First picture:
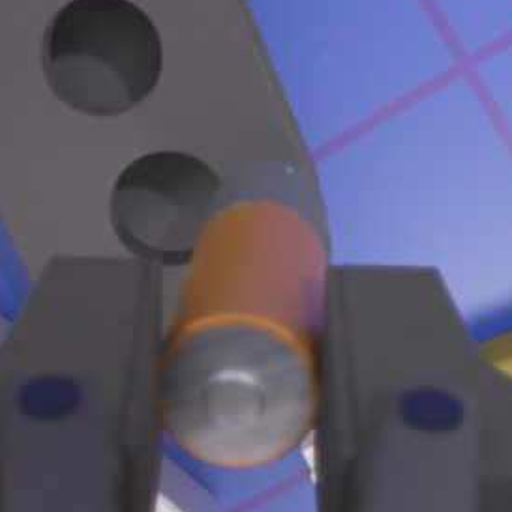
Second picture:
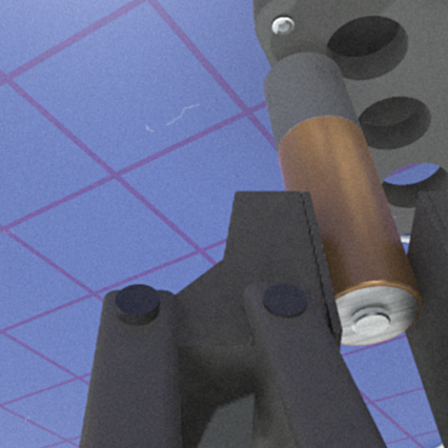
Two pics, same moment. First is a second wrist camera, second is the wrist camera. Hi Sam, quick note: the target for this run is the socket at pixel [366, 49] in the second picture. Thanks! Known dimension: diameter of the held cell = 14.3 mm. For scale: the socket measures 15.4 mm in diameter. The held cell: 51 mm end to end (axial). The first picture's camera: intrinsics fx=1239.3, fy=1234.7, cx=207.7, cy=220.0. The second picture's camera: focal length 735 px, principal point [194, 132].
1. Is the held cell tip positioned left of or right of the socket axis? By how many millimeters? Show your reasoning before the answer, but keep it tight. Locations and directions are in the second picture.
Tip at [302, 83], socket at [366, 49]
Gap along the axis ≈ 7.6 mm
Pushed straight in, it lands at [297, 56]
Its miss has a component of 69.0 px left
Scale that way ≈ 5.43 px/mm
Offset = 69.0 / 5.43 = 12.7 mm
Answer: 12.7 mm left
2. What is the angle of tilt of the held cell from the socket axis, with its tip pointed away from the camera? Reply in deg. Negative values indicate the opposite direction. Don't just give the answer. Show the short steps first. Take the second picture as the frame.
If it were straight, the held cell would be seen about 42° from end-on
It's seen about 39° from end-on
Its back end leans 42 - 39 = 3° toward the camera, so its tip points away from the camera
Answer: 3
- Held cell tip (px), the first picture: [268, 214]
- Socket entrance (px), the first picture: [168, 209]
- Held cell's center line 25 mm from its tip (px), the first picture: [255, 288]
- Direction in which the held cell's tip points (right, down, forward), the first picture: [0.10, -0.31, 0.95]
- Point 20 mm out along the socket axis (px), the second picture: [387, 123]
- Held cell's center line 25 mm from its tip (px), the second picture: [330, 180]
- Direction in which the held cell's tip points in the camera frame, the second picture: [-0.07, -0.66, 0.75]
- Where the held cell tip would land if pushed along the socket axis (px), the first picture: [268, 200]
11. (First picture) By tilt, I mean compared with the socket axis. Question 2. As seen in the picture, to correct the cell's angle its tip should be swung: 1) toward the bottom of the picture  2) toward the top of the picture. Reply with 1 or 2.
1
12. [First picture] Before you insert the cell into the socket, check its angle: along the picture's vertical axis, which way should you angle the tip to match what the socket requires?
Down
